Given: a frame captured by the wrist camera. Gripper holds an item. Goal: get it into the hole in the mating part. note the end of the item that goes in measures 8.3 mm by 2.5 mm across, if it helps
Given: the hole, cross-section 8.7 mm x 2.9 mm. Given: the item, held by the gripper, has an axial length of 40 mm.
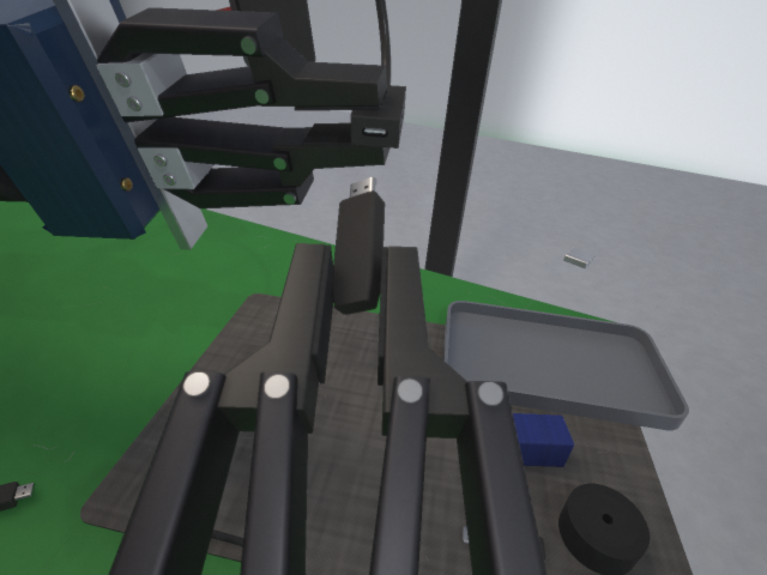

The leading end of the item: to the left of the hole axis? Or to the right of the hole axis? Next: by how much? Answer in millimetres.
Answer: right, 0.5 mm
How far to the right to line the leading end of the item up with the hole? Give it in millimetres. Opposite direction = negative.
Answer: -0.5
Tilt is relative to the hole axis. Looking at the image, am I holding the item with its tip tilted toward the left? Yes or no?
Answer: Yes
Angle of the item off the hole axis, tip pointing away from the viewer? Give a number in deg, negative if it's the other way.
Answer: -15.5
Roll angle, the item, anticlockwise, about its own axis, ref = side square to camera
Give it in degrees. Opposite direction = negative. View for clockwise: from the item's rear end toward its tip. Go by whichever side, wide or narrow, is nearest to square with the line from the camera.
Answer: 32.6
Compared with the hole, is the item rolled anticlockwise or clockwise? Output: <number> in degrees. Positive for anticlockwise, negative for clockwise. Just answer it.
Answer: 28.4
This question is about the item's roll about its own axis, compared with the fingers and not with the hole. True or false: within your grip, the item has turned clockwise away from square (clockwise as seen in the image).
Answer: False
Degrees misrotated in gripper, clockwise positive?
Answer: -28.4°
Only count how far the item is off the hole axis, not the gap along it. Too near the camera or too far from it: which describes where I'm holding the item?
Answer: Too far from it.
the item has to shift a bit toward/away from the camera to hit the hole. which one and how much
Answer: toward, 1.4 mm
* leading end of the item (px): (363, 182)
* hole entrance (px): (374, 132)
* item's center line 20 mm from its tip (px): (359, 240)
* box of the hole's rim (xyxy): [361, 127, 387, 137]
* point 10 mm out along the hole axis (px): (370, 147)
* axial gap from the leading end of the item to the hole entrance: 27.8 mm
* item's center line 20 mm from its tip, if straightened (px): (352, 224)
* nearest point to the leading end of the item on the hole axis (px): (362, 177)
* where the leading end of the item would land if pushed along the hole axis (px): (375, 137)
